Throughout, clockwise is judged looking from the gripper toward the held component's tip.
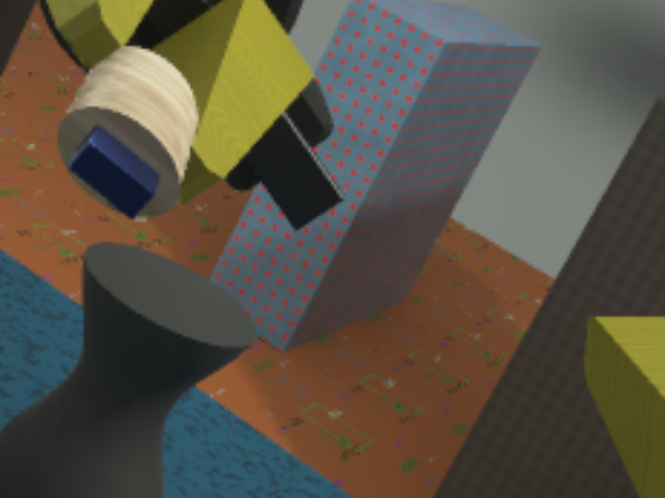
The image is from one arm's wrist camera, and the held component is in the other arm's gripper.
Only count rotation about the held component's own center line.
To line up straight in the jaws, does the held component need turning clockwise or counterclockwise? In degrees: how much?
Counterclockwise, 15 degrees
